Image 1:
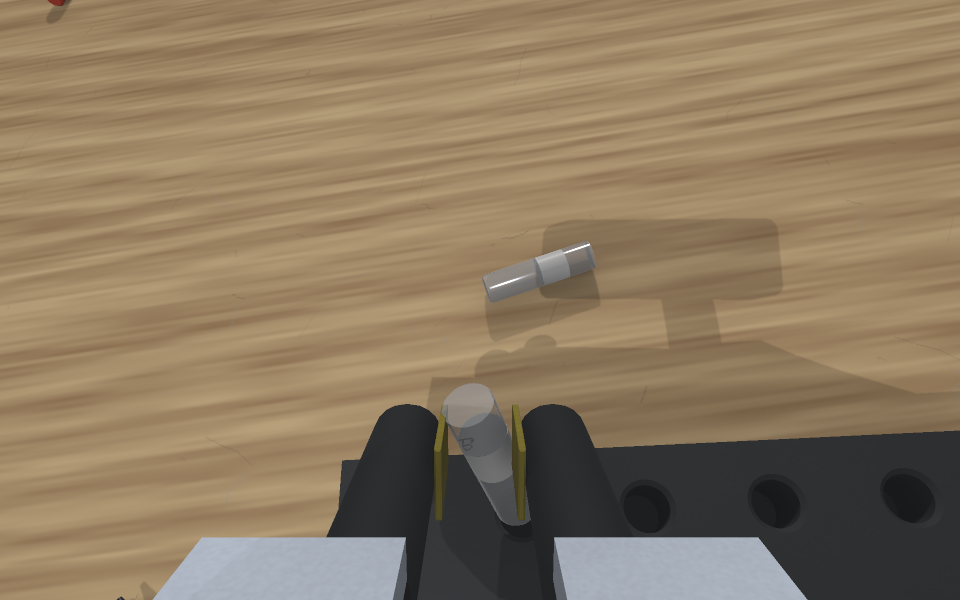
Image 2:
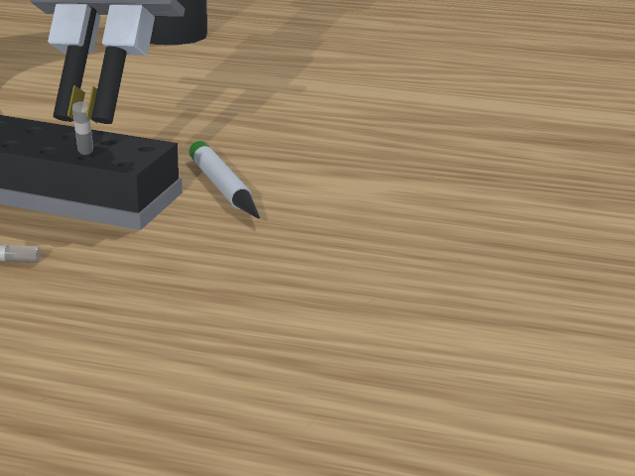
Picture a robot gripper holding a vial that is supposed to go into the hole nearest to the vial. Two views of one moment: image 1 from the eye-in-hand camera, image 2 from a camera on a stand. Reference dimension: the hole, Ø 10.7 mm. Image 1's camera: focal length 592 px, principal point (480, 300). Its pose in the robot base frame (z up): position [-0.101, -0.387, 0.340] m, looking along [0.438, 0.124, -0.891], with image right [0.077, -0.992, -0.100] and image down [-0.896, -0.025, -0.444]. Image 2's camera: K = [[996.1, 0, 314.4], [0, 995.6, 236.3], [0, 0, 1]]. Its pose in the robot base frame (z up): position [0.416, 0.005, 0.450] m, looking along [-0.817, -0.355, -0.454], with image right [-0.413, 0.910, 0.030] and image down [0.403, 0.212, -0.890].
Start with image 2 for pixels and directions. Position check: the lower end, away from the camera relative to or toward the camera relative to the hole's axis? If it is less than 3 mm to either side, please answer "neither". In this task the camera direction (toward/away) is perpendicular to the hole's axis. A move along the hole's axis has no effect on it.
neither
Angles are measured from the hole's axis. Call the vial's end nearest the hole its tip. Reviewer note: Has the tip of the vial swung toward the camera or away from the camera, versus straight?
The tip has swung 24° away from the camera.
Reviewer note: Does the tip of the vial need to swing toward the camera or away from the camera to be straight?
The tip needs to swing 24° toward the camera.
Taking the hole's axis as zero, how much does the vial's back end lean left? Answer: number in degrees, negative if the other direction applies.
2
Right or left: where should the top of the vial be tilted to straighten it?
right
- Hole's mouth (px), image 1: (521, 513)
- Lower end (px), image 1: (518, 506)
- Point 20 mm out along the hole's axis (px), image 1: (518, 501)
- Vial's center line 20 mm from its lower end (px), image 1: (494, 458)
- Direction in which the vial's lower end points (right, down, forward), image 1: [0.29, 0.72, 0.64]
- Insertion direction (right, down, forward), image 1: [0.10, 0.44, 0.89]
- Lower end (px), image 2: (85, 149)
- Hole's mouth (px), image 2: (86, 156)
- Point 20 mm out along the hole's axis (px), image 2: (83, 128)
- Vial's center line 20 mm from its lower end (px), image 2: (83, 128)
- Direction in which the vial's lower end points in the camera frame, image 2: [-0.09, 0.63, 0.77]
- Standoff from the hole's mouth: 5.6 mm
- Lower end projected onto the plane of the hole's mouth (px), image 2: (86, 157)
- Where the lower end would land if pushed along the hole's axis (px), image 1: (519, 509)
